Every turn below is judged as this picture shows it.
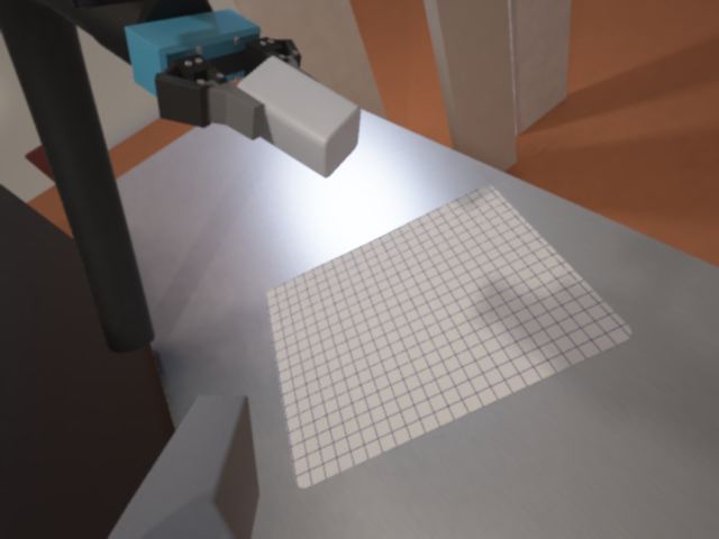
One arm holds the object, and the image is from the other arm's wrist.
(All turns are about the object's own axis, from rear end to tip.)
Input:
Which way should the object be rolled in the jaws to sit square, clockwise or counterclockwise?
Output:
clockwise
